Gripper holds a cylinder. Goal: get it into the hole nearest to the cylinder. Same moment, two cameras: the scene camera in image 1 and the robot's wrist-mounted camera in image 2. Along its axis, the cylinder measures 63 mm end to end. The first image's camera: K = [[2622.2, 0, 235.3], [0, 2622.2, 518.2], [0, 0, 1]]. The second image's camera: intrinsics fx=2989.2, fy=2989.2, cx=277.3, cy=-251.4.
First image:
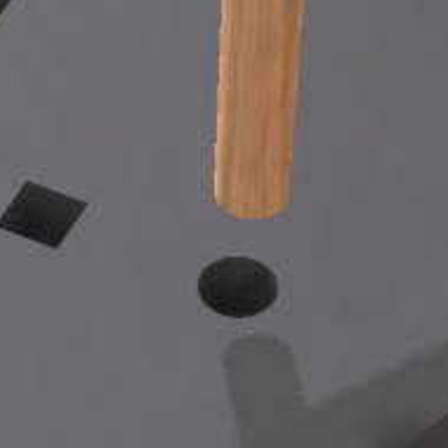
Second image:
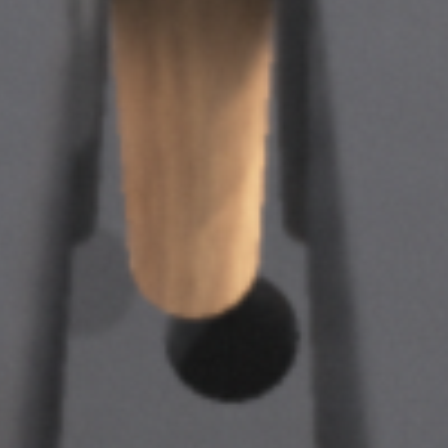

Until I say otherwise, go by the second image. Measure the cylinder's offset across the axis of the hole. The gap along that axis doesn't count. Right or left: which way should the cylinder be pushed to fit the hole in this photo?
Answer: It should be pushed to the right.
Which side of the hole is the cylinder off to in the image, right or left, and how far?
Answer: Left, 2.4 mm
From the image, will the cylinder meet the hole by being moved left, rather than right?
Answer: No
